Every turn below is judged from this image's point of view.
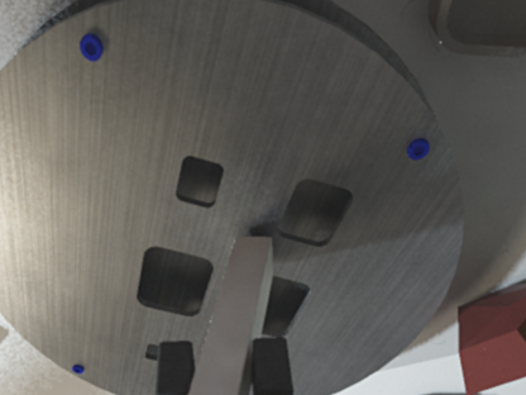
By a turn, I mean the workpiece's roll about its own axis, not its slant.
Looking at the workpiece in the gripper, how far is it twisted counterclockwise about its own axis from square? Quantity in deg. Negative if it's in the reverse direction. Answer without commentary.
4
